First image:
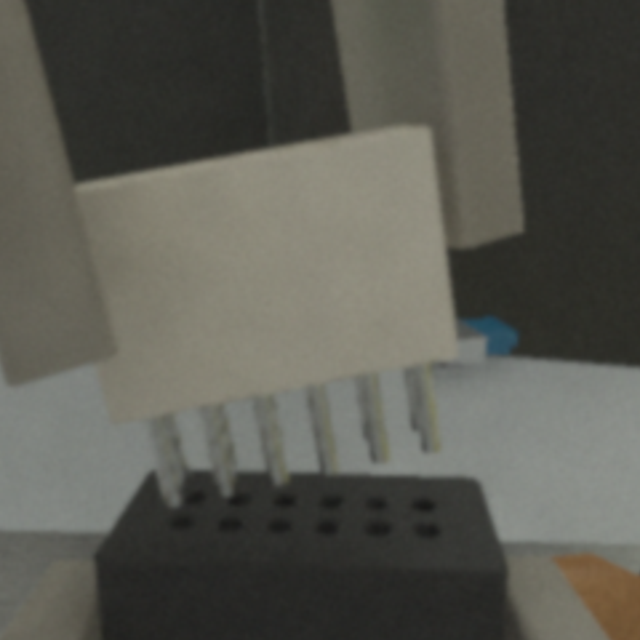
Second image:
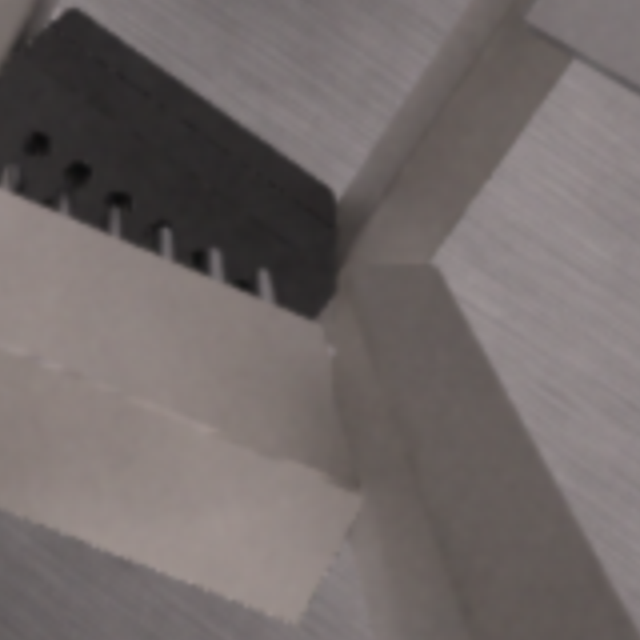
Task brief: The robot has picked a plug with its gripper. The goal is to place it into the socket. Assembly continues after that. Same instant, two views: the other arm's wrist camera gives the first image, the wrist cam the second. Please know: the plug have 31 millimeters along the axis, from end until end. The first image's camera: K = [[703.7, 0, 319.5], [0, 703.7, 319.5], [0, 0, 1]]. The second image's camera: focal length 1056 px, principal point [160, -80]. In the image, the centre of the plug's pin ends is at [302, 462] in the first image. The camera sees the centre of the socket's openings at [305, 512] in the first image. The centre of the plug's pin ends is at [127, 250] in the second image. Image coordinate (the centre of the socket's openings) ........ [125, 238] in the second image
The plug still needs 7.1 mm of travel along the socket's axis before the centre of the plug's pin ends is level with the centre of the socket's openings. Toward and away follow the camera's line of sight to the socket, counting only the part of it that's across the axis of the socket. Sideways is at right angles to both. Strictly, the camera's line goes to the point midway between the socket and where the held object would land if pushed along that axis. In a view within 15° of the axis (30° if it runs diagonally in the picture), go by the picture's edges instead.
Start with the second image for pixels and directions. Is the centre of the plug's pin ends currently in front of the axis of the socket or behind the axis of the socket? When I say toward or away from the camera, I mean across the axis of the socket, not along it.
In front
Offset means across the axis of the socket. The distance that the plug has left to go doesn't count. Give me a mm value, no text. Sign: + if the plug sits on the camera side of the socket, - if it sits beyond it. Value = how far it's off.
2
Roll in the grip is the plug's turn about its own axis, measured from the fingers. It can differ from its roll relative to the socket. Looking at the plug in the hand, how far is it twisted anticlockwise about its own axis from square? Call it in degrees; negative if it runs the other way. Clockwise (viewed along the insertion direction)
-23
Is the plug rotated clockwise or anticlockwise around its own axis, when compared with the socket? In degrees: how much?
9° anticlockwise
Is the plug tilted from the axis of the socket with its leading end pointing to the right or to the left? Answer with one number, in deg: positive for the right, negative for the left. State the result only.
-10
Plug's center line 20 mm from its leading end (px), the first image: [264, 271]
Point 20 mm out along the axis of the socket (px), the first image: [303, 332]
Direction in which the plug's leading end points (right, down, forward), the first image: [0.17, 0.94, 0.28]
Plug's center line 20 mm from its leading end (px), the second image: [123, 379]
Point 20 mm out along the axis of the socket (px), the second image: [82, 341]
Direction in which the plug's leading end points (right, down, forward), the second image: [-0.02, -0.18, 0.98]
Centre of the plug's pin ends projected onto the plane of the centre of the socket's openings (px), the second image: [139, 219]
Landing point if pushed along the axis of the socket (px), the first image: [303, 525]
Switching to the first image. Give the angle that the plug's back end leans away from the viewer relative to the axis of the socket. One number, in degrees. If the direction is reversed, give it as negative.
-2
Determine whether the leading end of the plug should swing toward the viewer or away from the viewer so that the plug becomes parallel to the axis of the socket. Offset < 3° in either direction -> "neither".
neither
